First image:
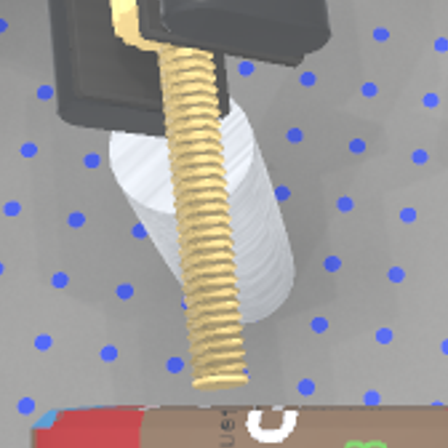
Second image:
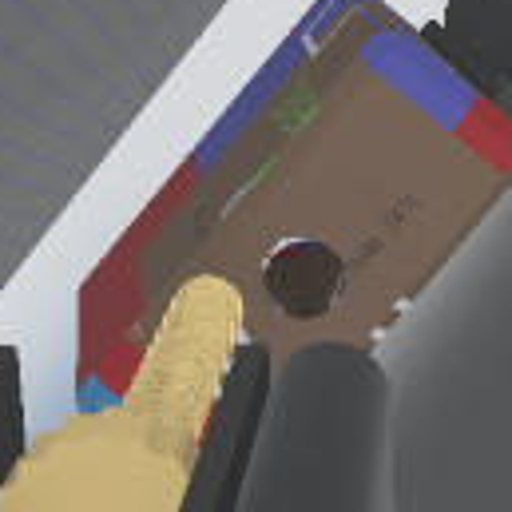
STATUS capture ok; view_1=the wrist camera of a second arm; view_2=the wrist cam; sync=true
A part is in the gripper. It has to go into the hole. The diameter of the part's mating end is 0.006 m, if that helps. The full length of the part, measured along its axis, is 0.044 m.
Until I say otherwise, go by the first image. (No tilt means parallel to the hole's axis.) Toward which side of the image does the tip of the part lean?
Right

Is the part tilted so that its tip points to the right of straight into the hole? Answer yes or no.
yes

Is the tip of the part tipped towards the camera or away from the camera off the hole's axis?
Towards

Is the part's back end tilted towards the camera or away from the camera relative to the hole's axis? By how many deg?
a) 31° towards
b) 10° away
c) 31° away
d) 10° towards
b

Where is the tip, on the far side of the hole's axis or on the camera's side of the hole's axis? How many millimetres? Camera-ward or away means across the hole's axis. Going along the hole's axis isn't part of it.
7 mm to the far side

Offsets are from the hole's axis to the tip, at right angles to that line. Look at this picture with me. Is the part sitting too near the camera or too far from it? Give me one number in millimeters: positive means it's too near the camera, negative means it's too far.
-7 mm
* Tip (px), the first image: [220, 385]
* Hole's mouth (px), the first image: [271, 407]
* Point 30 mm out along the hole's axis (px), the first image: [270, 106]
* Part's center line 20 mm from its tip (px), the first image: [201, 200]
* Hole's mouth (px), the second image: [304, 279]
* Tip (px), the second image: [208, 307]
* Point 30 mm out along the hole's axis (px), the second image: [353, 410]
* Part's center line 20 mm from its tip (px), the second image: [170, 397]
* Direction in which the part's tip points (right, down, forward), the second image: [-0.02, -0.27, 0.96]
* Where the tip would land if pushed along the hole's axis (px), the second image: [206, 299]
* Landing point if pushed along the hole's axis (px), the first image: [221, 406]
